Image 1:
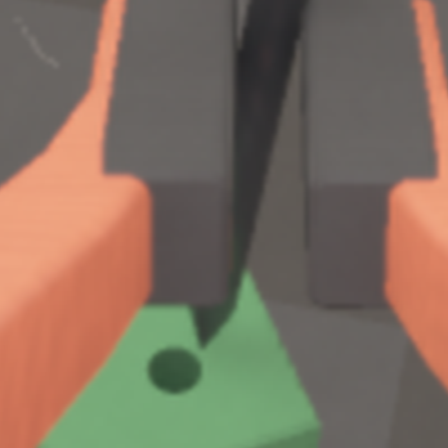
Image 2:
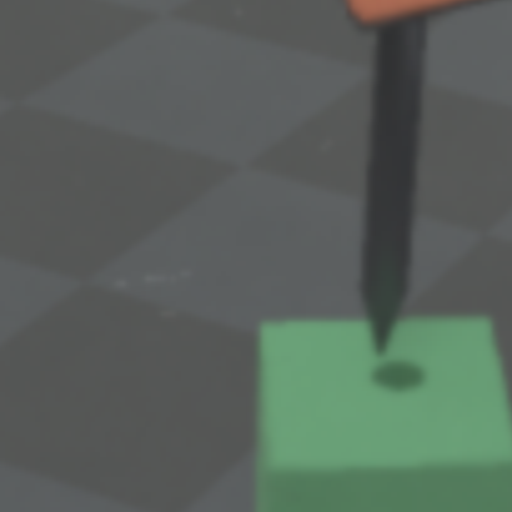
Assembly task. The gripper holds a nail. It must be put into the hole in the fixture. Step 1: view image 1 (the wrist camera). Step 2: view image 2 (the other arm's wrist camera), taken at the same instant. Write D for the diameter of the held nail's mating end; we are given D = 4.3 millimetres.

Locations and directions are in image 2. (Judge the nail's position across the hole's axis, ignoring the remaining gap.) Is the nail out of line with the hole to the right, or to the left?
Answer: left
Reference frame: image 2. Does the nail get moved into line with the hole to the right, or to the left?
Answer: right
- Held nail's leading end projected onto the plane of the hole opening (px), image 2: (379, 357)
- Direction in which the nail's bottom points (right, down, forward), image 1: [-0.15, 0.69, 0.71]
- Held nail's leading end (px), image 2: (379, 355)
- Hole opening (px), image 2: (398, 375)
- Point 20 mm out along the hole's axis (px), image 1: (179, 229)
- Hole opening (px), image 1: (174, 370)
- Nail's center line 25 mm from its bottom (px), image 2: (397, 92)
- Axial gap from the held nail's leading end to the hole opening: 0.2 mm
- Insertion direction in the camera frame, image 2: [-0.09, 0.91, 0.40]
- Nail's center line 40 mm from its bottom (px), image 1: (269, 38)
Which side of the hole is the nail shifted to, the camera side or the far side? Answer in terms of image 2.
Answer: The far side, 3.0 mm.
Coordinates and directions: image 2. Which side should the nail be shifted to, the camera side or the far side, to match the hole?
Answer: The camera side, 3.0 mm.
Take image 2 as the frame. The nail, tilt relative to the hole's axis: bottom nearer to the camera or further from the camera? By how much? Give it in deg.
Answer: Nearer, 5 degrees
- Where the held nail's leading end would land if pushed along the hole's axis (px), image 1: (202, 347)
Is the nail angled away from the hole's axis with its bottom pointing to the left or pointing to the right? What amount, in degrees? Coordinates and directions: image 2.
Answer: Left, 1 degree
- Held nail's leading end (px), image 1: (202, 345)
